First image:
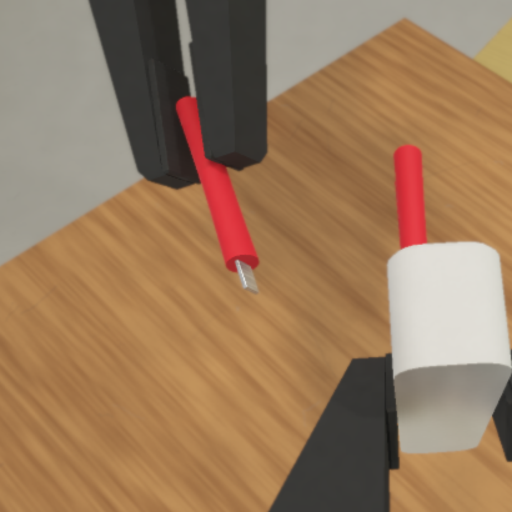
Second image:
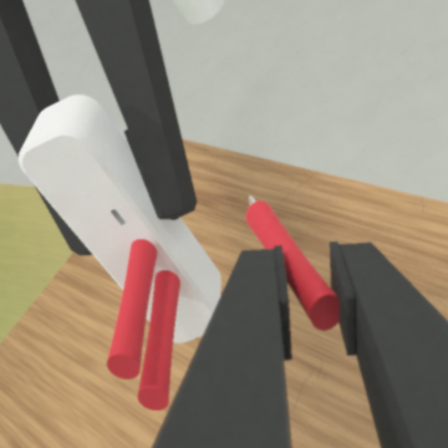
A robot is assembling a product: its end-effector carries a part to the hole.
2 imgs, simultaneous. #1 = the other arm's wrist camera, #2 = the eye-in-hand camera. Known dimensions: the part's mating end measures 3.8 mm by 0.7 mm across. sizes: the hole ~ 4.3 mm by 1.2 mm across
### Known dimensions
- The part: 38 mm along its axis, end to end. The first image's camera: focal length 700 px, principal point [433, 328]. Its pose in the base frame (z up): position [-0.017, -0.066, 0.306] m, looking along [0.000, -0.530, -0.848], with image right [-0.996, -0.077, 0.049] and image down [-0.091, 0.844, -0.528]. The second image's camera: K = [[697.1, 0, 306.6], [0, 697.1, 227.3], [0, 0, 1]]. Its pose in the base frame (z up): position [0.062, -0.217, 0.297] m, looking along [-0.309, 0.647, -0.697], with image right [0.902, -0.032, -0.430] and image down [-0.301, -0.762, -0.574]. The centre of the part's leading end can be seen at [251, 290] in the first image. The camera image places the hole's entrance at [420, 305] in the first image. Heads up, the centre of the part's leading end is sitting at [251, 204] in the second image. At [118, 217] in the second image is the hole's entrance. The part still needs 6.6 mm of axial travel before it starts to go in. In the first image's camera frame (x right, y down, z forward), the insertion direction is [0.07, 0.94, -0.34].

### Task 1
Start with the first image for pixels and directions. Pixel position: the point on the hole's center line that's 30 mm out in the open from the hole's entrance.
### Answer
[408, 138]

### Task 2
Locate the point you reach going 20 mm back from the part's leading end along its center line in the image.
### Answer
[218, 189]

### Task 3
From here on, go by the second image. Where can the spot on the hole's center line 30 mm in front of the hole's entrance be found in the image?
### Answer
[93, 319]

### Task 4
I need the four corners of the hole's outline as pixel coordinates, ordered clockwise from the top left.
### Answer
[109, 211], [115, 208], [127, 224], [122, 226]

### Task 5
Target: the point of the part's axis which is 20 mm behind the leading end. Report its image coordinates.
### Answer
[286, 254]

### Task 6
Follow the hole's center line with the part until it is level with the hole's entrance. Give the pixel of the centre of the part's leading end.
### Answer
[250, 186]

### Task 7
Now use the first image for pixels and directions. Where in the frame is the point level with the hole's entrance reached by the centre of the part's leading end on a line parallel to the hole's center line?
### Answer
[250, 329]

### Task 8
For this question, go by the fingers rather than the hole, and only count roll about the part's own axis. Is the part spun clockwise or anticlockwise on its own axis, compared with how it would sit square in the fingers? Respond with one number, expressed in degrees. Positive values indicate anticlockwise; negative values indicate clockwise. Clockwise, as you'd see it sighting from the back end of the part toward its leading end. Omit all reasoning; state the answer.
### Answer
5

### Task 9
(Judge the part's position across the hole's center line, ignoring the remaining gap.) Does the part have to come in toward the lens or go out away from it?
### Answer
in

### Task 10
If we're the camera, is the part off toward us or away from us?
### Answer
away from us

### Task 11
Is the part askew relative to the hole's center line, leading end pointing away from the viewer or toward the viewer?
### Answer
Toward

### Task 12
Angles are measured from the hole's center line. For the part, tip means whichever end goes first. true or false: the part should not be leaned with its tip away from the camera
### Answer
false

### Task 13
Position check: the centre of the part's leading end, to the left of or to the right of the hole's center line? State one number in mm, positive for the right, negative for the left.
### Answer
-25.9

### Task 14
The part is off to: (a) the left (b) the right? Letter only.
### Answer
a

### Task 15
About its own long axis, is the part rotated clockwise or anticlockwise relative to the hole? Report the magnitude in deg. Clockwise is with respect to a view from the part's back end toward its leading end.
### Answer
20° clockwise

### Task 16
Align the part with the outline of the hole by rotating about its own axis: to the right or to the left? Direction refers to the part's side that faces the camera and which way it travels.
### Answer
Right

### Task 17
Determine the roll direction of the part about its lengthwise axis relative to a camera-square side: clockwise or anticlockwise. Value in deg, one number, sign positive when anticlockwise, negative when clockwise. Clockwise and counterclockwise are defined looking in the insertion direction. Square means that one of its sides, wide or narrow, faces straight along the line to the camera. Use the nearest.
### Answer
-25

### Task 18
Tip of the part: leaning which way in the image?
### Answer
Right

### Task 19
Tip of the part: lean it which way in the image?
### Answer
Left

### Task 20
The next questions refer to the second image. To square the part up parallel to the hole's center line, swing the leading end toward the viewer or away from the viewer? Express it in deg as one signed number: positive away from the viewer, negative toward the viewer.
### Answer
-10

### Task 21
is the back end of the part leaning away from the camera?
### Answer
no
